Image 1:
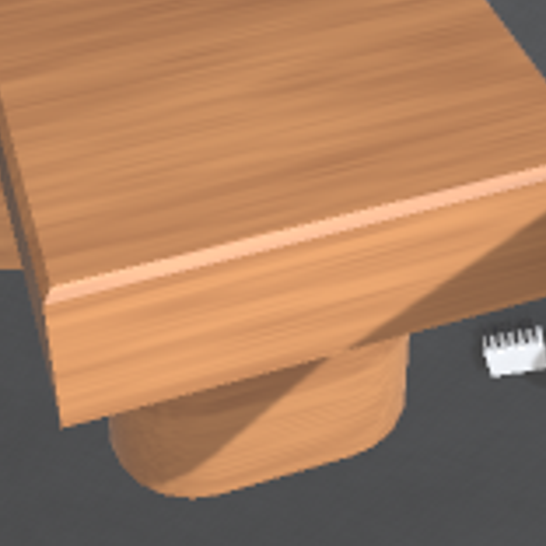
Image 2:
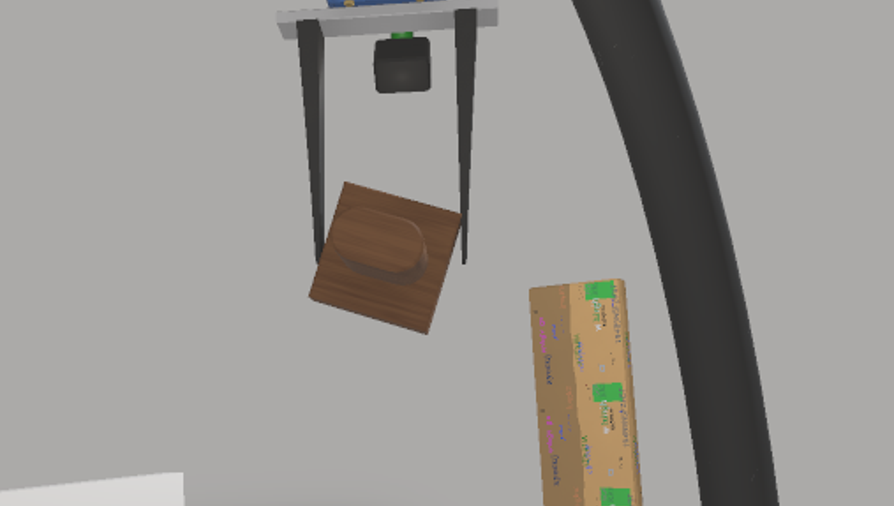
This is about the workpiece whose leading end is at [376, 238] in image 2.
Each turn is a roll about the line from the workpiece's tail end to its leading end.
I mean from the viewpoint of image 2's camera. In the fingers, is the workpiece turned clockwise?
Yes
